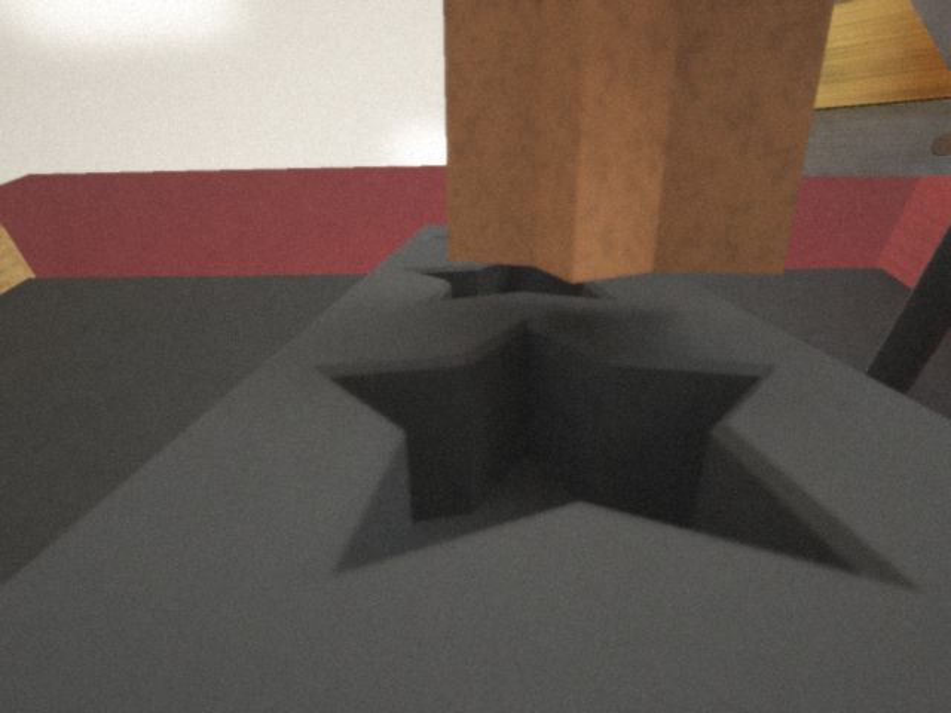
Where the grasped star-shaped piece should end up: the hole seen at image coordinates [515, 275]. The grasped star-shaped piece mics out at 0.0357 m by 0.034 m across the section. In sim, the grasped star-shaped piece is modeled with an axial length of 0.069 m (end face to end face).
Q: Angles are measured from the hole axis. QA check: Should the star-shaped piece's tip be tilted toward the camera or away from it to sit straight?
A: The tip should be tilted 4° away from the camera.
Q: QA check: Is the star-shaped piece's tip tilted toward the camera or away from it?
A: The tip is tilted 4° toward the camera.
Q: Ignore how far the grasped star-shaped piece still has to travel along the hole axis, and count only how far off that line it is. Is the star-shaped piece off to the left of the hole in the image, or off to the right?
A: It's off to the right.
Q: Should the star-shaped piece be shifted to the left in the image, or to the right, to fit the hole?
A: It should be shifted to the left.
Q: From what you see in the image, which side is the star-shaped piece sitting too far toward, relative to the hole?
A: The right
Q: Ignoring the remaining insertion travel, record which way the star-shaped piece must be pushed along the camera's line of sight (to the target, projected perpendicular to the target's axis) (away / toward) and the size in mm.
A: Away, 33 mm
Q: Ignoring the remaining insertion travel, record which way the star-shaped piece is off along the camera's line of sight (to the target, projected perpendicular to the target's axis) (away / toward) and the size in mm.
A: Toward, 33 mm
